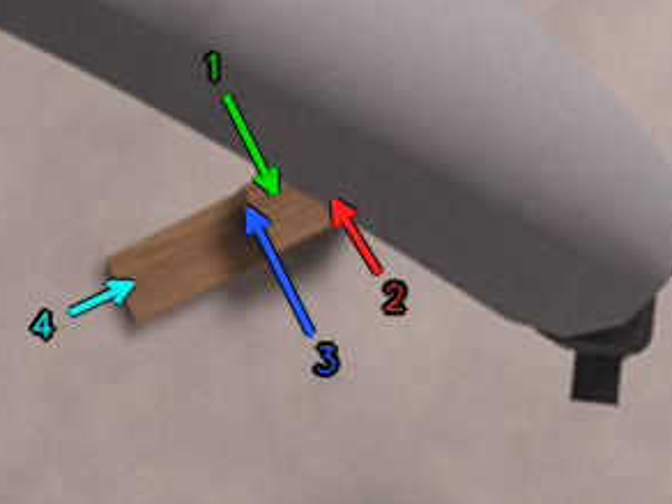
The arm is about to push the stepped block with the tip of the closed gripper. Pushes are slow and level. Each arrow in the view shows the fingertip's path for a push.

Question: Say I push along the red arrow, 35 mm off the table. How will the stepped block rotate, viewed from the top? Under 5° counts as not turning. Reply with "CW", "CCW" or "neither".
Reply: CCW

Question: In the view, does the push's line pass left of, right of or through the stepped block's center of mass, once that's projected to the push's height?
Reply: Right of it

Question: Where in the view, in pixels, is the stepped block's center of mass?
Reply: (273, 214)

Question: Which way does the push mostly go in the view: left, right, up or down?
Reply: up

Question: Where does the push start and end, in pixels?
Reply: From (377, 271) to (335, 203)
